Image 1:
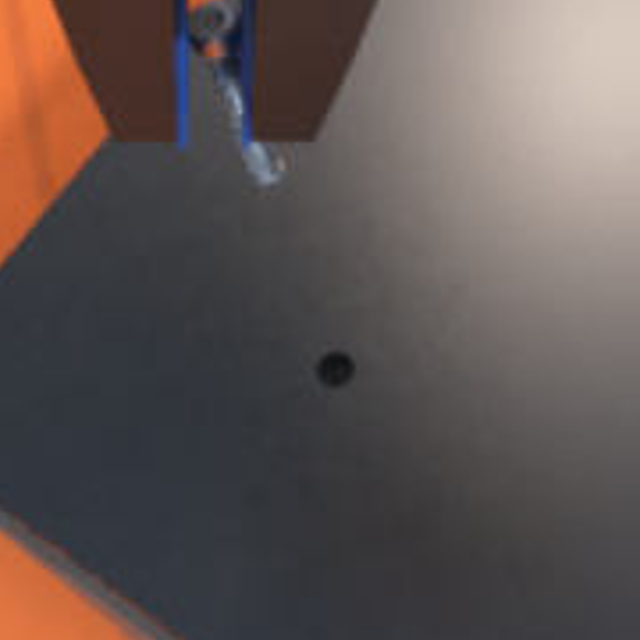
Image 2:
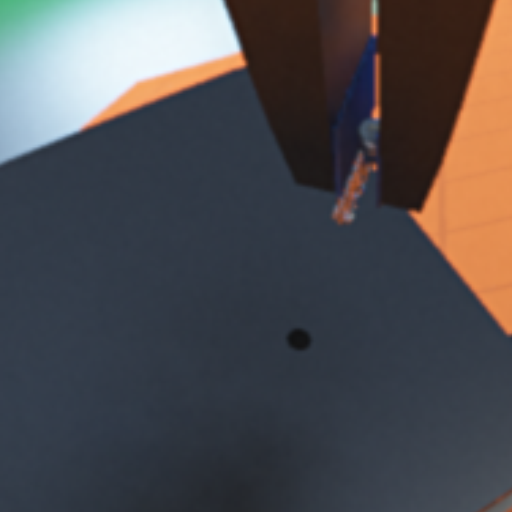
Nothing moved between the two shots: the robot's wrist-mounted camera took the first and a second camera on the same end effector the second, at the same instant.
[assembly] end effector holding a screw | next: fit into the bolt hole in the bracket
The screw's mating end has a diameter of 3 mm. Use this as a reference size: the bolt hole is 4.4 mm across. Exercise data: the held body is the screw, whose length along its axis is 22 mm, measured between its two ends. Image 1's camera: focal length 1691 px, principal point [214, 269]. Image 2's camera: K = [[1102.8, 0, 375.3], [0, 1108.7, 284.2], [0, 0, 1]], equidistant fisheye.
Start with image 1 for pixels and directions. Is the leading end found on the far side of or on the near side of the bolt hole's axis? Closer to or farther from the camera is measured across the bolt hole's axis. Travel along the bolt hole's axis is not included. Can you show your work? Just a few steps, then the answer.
Image 1: leading end at [267, 171], bolt hole at [335, 369]
Image 2: leading end at [341, 215], bolt hole at [298, 339]
Let g be the gap along the axis, d the offset away from image 1's camera, and s the offset to the right in image 1
s ≈ -0.5 mm
In image 1 it looks 19.4 mm out along the axis: 0.4 g + 0.92 d = 19.4
In image 2 it looks 18.7 mm out along the axis: 0.51 g - 0.85 d - 0.15 s = 18.7
Solving: g = 41.6 mm, d = 3.0 mm
So: Far side
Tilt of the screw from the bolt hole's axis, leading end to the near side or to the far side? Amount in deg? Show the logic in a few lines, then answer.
If it were straight, the screw would be seen about 30° from end-on
It's seen about 37° from end-on
Its back end leans 37 - 30 = 7° to the far side, so its leading end points to the near side
So: 7 deg to the near side
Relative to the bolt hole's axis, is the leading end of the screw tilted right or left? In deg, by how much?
2 deg right
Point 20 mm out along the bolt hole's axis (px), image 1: [312, 296]
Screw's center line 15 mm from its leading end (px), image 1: [230, 72]
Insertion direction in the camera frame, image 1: [0.18, 0.43, 0.88]
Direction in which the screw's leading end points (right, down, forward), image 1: [0.24, 0.52, 0.82]
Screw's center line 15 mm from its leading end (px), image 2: [364, 161]
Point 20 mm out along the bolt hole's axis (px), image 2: [316, 278]
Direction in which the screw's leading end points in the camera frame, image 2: [-0.22, 0.42, 0.88]
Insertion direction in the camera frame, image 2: [-0.20, 0.53, 0.82]
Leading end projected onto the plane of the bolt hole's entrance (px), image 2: [300, 355]
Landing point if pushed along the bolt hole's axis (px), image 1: [324, 346]
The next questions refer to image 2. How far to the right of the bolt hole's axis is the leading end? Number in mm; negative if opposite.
1.0
